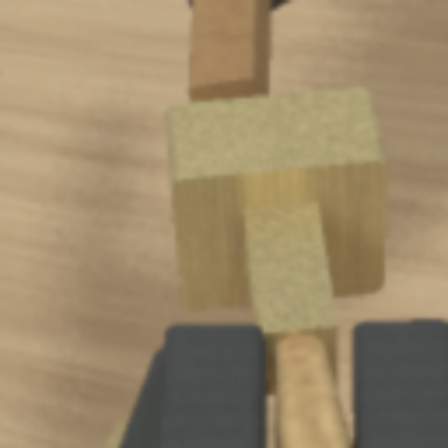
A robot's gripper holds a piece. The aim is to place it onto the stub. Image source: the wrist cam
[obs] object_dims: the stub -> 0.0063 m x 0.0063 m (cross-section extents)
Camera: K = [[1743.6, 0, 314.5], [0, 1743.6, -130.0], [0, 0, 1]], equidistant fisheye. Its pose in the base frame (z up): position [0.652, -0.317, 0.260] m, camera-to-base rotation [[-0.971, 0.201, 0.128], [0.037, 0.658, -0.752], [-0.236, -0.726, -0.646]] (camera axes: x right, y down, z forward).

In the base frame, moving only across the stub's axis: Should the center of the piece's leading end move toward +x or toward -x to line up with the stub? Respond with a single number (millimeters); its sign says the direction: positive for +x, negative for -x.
+3.9
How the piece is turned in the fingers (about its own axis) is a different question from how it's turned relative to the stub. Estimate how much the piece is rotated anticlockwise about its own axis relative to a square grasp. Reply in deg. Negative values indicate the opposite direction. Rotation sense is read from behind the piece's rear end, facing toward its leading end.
0
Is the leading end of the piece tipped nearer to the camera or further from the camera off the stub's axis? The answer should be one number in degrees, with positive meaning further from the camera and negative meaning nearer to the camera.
-1
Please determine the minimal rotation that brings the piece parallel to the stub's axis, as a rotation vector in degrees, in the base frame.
[3, 0, -5]
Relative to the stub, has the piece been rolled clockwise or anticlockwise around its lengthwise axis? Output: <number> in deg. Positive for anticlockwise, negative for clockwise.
-12
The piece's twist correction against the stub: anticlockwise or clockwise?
The twist correction is anticlockwise.
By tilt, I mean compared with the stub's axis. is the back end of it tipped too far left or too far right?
right
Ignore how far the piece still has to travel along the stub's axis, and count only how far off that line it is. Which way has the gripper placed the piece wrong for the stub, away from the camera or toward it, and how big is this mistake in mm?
Toward the camera, 1.3 mm.
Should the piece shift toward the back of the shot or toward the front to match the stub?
Toward the back
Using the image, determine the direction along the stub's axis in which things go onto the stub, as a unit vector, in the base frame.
[0.00, -1.00, -0.08]
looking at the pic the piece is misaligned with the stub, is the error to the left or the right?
to the right
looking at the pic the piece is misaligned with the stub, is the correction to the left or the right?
to the left
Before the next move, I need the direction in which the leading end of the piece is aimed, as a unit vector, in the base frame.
[0.09, -1.00, -0.02]
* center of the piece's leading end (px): (271, 163)
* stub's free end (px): (229, 107)
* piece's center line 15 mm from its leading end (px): (290, 302)
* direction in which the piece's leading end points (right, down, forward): [-0.12, -0.62, 0.78]
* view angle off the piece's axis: 48 deg
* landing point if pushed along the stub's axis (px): (271, 97)
